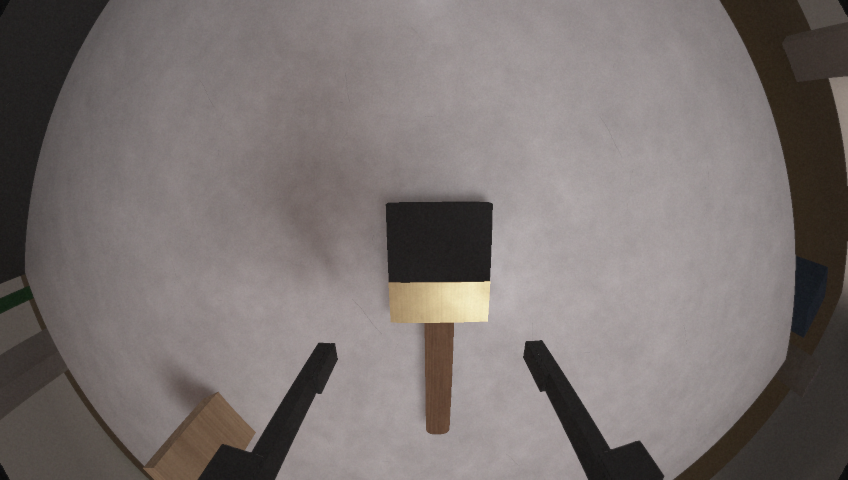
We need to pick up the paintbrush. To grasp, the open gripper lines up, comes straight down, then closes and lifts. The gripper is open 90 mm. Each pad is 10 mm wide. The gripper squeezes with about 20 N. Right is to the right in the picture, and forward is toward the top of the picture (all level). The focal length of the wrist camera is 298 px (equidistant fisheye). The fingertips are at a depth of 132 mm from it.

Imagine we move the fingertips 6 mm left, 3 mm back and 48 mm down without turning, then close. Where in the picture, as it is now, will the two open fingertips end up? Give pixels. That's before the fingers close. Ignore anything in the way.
(349, 313) and (493, 312)

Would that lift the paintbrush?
Yes

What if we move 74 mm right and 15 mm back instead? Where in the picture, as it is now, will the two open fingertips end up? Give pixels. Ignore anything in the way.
(489, 377) and (635, 355)

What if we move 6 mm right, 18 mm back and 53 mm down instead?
(369, 332) and (506, 329)

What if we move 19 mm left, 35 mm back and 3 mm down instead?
(314, 395) and (477, 400)

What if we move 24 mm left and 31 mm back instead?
(303, 393) and (469, 399)

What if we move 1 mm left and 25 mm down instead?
(347, 327) and (510, 325)

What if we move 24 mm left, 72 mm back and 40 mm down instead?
(333, 400) and (459, 404)

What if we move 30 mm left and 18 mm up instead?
(266, 364) and (467, 375)
